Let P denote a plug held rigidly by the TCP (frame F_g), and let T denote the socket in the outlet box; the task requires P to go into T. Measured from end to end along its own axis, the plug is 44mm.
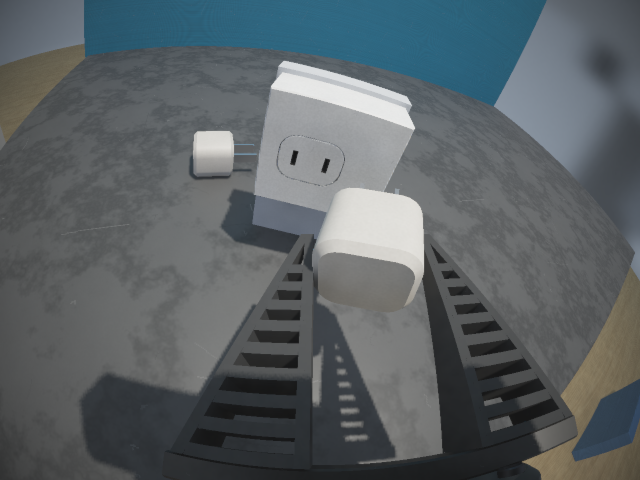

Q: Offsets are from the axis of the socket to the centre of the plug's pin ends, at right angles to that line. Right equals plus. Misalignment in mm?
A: 27 mm

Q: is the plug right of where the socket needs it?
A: yes

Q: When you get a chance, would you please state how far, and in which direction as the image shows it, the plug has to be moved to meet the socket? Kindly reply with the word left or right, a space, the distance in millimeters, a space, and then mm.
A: left 27 mm

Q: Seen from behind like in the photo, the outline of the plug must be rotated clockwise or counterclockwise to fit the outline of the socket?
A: clockwise

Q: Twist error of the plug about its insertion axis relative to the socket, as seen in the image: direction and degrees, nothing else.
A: counterclockwise 15°

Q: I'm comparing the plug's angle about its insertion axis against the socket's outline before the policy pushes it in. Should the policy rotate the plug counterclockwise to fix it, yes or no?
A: No.

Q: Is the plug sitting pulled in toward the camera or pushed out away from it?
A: Pushed out away from the camera, 5 mm.

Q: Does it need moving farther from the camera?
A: No.

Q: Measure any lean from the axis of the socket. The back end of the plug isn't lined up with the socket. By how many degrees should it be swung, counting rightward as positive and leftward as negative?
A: +9°

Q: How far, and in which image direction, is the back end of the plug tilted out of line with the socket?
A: 9° to the left

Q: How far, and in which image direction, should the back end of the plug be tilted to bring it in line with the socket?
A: 9° to the right

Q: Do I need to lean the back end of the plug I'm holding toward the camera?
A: No.
